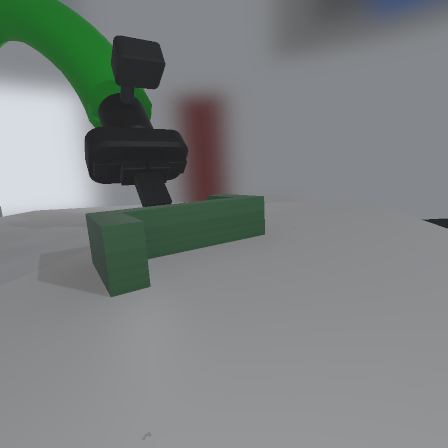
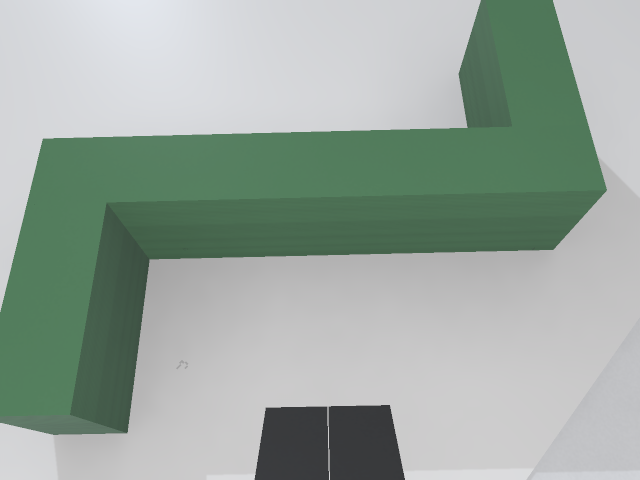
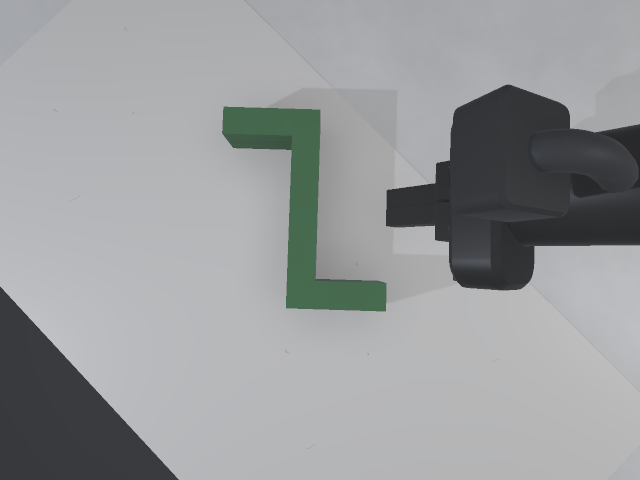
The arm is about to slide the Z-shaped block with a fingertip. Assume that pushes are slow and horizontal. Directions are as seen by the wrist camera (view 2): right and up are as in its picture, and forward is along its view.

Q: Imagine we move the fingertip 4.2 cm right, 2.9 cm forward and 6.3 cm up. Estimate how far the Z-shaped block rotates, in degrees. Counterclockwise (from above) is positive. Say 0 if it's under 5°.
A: 12

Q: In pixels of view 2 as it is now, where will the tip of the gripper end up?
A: (488, 147)

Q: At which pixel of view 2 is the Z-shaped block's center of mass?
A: (316, 198)
